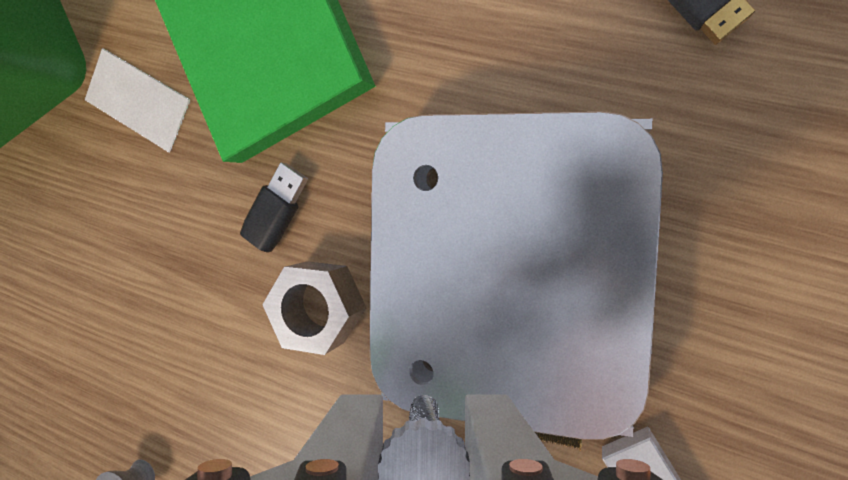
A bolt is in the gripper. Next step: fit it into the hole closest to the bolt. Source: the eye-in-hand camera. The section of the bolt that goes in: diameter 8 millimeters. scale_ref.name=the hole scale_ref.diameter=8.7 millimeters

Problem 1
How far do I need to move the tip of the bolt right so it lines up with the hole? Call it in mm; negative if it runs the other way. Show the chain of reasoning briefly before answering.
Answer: Tip at (424, 408), hole at (421, 372)
Gap along the axis ≈ 31.6 mm
Pushed straight in, it lands at (452, 372)
Its miss has a component of 31.6 px right
Scale that way ≈ 2.86 px/mm
Offset = 31.6 / 2.86 = 11.0 mm
So: -11.0
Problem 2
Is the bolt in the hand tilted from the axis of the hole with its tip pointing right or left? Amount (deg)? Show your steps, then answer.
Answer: Tip at (424, 408)
30 mm back along its center line: (424, 449)
If it were straight, that would be at (384, 458)
The difference has a component of 38.2 px right
At about 4.22 px/mm, that's 38.2 / 4.22 = 9.1 mm
Its tail end leans asin(9.1 / 30) = 18° that way, so its tip points left
So: left, 18°
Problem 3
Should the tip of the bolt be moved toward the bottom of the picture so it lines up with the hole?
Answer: yes
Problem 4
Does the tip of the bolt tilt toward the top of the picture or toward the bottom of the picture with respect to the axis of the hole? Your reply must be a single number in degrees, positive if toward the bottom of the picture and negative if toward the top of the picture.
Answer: 5
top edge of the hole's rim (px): (421, 360)
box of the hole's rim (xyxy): [409, 360, 433, 385]
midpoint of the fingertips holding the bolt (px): (423, 442)
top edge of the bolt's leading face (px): (424, 394)
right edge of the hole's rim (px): (433, 373)
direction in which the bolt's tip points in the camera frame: [0.00, 0.00, 1.00]
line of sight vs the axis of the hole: 26°
